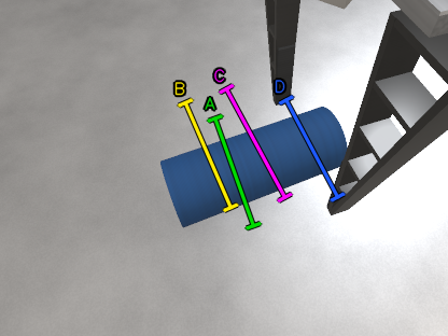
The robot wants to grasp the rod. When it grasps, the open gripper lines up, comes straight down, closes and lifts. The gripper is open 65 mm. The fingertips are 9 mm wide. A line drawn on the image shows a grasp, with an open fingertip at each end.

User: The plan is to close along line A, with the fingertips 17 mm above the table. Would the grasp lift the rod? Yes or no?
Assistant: Yes
